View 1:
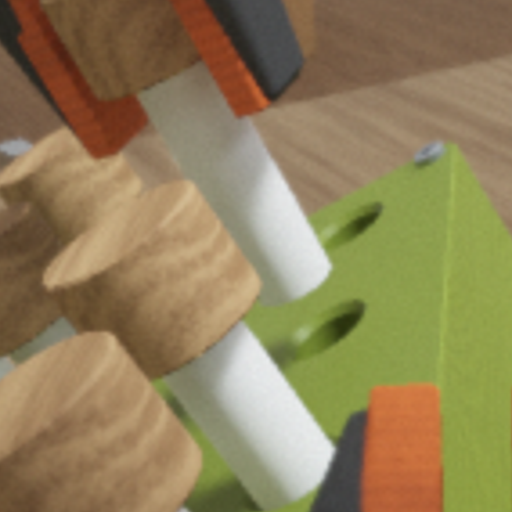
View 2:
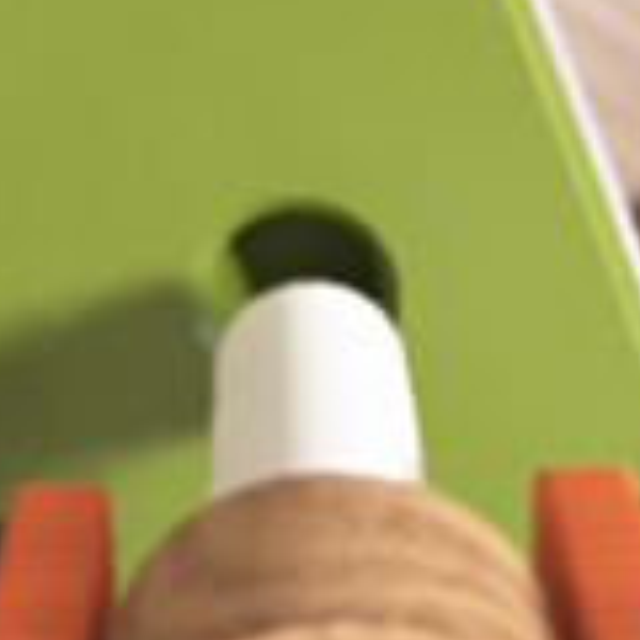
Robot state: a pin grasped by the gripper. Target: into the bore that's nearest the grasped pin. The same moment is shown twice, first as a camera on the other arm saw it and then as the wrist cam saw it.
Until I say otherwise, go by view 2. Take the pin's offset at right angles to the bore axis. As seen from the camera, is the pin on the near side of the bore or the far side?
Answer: far

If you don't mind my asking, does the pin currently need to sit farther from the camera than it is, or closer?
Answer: closer

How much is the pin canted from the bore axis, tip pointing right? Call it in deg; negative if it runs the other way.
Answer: -6
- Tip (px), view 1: (293, 282)
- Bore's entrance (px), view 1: (324, 330)
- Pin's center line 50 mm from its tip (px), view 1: (138, 10)
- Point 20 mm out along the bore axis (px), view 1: (259, 235)
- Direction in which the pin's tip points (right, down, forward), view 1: [0.43, 0.78, 0.46]
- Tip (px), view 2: (308, 371)
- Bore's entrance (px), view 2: (294, 298)
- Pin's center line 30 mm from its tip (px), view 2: (322, 566)
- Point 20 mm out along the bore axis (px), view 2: (268, 397)
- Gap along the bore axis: 11 mm
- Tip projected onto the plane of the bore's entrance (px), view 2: (319, 318)
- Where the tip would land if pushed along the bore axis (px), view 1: (329, 333)

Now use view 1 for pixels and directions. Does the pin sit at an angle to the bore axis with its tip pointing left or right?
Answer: Left

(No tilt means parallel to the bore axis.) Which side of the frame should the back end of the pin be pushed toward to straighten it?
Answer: Left
